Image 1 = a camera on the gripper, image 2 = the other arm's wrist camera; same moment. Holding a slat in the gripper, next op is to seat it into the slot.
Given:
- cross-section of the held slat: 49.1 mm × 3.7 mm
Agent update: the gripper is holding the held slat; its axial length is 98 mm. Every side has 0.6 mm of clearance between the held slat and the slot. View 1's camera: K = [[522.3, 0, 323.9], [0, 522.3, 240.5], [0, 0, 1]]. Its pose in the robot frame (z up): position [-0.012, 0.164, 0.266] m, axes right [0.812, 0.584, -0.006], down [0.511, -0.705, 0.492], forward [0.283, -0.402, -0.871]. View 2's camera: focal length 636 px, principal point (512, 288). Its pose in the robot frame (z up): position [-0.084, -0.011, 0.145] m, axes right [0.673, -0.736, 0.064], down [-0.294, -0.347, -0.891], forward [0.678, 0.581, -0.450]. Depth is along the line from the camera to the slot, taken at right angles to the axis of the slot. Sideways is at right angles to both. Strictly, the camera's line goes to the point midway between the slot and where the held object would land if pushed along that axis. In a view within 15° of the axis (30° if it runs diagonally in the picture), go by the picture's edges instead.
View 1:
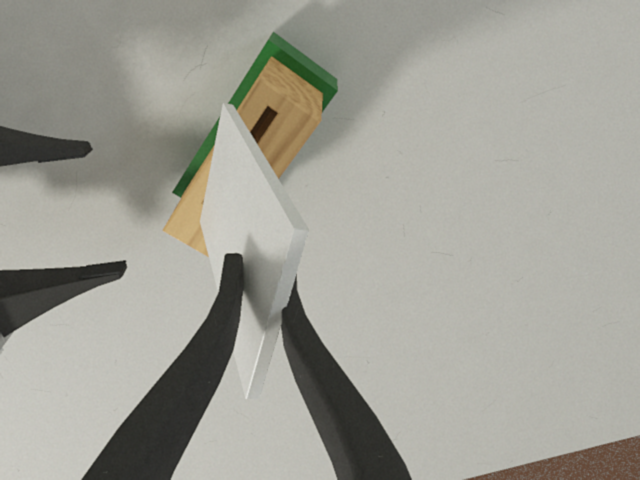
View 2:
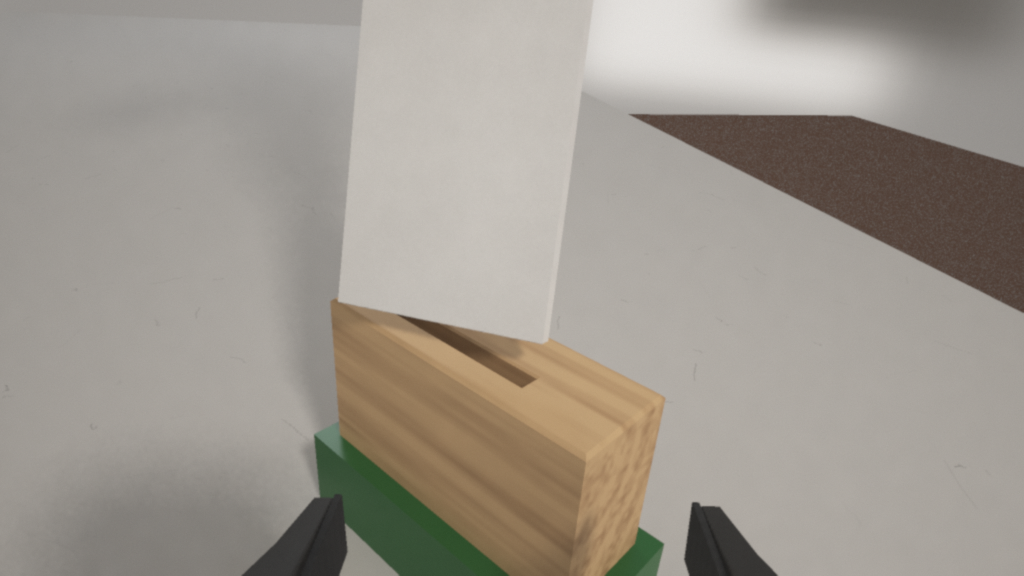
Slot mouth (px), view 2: (447, 334)

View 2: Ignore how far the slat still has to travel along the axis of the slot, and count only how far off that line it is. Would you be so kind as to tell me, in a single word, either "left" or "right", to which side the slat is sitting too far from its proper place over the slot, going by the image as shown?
left
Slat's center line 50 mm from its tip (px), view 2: (463, 82)
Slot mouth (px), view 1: (238, 160)
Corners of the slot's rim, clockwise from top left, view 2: (372, 299), (388, 293), (537, 377), (521, 386)

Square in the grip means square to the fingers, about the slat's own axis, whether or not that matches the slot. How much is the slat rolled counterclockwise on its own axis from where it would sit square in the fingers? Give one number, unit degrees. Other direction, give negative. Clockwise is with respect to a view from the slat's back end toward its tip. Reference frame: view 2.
-16.3

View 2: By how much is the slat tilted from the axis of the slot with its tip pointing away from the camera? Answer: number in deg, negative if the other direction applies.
-17.9

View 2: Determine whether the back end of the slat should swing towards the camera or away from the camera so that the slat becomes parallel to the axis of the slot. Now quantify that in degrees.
Towards, 17.9°

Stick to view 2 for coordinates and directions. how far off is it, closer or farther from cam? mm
closer, 7.3 mm

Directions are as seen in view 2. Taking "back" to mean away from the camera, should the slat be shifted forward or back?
back

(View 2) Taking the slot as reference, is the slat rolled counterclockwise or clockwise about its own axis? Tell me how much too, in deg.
Counterclockwise, 19.4°

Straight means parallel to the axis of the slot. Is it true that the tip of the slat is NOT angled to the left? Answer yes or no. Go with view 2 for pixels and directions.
no

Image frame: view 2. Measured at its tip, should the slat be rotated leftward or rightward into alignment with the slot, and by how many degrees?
Rightward, 5.0°
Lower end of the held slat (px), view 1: (215, 165)
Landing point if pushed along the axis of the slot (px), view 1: (219, 158)
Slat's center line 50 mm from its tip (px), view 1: (238, 225)
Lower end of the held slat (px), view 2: (437, 321)
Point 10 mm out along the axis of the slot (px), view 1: (234, 169)
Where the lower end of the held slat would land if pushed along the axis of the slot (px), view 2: (437, 351)
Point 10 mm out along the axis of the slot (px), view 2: (448, 296)
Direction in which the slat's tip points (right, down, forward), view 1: [-0.31, -0.49, 0.82]
